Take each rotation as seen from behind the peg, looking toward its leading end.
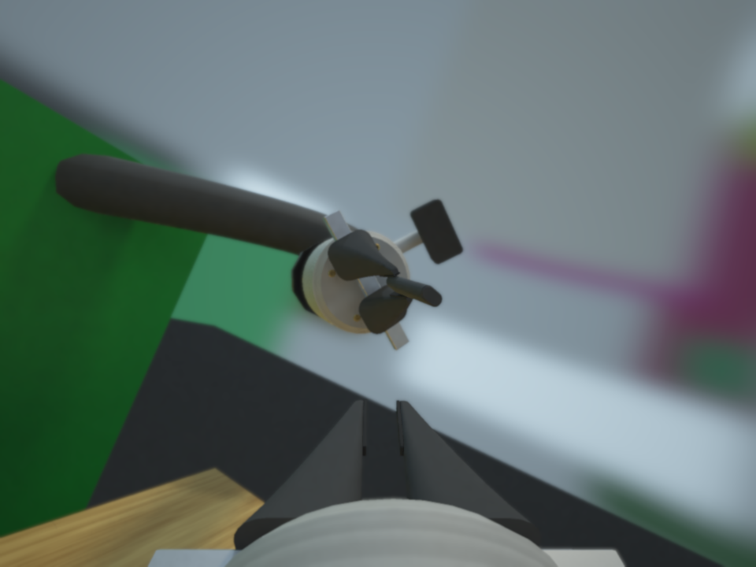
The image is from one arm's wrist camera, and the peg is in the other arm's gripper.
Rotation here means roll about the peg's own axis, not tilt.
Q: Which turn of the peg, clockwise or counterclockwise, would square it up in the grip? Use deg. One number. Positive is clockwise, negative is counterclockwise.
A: -24
